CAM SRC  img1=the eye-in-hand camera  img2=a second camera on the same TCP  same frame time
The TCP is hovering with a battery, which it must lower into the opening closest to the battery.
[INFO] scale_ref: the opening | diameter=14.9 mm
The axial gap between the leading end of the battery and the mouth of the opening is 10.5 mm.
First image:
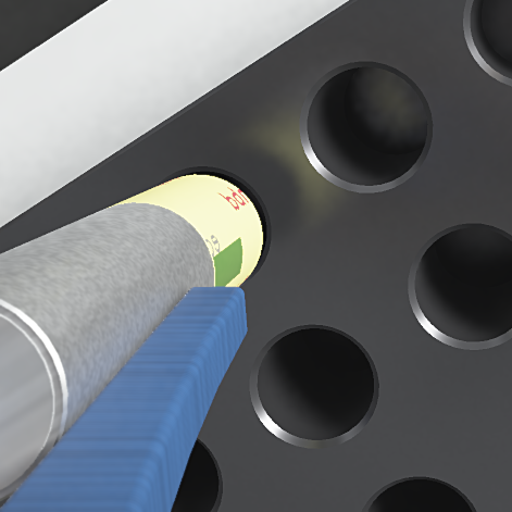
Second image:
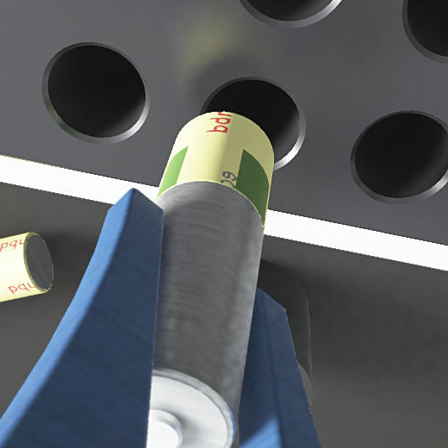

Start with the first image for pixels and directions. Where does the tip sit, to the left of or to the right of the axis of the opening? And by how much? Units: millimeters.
3.1 mm right
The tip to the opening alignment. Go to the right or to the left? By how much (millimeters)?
3.1 mm left
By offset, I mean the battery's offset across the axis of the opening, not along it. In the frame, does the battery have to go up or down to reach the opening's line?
It has to go down in the frame.
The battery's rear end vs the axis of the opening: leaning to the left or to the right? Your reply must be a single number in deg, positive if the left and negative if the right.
-2.2
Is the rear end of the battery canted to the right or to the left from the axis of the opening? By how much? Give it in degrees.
2.2 deg right
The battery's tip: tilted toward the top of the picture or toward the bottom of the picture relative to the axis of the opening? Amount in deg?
2.9 deg down
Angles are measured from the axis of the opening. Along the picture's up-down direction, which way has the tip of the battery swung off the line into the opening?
Downward
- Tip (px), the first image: (199, 236)
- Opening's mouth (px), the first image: (205, 231)
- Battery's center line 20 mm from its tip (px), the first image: (132, 281)
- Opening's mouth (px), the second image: (251, 127)
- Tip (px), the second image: (223, 156)
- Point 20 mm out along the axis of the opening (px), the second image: (247, 196)
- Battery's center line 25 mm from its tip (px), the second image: (197, 262)
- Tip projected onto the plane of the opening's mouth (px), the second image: (227, 123)
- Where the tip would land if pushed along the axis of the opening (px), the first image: (229, 214)
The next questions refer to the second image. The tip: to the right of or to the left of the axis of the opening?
Left
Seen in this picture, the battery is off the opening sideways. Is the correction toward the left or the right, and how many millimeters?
Toward the right, 3.7 mm
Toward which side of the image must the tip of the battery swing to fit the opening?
Left
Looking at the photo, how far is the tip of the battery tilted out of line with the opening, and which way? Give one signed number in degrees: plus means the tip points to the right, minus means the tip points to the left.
3.6°
